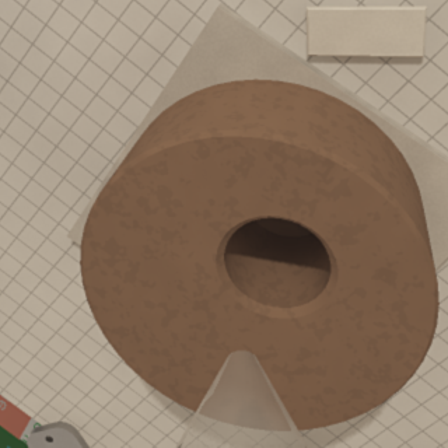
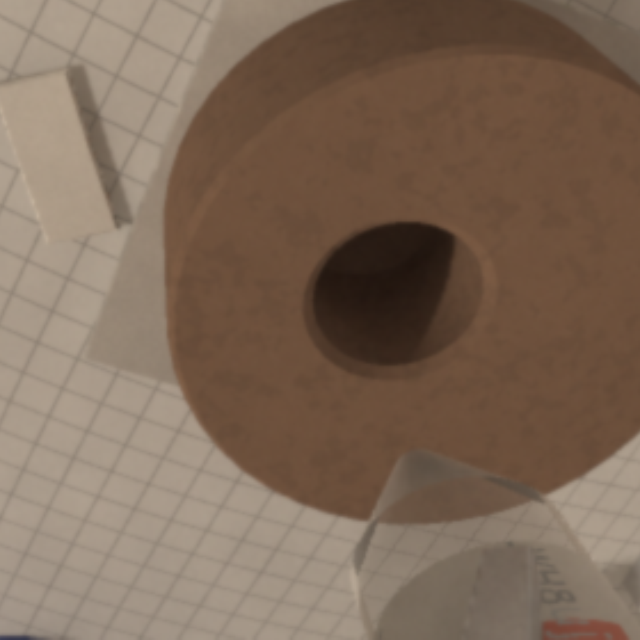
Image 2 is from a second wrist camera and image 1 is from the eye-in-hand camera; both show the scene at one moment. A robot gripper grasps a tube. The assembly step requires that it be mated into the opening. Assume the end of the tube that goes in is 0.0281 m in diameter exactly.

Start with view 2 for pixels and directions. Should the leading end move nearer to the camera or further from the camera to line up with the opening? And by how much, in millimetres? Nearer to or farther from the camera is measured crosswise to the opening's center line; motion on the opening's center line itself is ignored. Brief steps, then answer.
View 2: leading end at (418, 468), opening at (401, 302)
View 1: leading end at (241, 362), opening at (275, 268)
Let g be the gap along the axis, d the offset away from view 2's camera, and s the offset to the right in view 2
s ≈ -7.6 mm
In view 2 it looks 24.2 mm out along the axis: 0.57 g + 0.82 d + 0.03 s = 24.2
In view 1 it looks -3.6 mm across the axis (right is positive): -0.97 d + 0.25 s = -3.6
Solving: g = 40.3 mm, d = 1.8 mm
So: nearer, 1.8 mm
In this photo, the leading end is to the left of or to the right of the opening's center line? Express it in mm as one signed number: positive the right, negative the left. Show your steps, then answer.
Leading end at (418, 468), opening at (401, 302)
Gap along the axis ≈ 40.1 mm
Pushed straight in, it lands at (364, 323)
Its miss has a component of 42.7 px to the left
Scale that way ≈ 5.63 px/mm
Offset = 42.7 / 5.63 = 7.6 mm
So: -7.6
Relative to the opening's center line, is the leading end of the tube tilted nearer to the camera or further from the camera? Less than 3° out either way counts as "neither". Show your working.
Leading end at (418, 468)
20 mm back along its center line: (452, 543)
If it were straight, that would be at (455, 562)
The difference has a component of 16.9 px nearer to the camera
At about 4.88 px/mm, that's 16.9 / 4.88 = 3.5 mm
Its tail end leans asin(3.5 / 20) = 10° that way, so its leading end points further from the camera
So: further
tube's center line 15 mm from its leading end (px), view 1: (241, 427)
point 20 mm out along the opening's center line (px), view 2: (429, 366)
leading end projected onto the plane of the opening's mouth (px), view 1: (266, 246)
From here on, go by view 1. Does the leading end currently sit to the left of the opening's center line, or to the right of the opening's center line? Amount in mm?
left, 3.7 mm
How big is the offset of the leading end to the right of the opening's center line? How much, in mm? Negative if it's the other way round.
-3.7
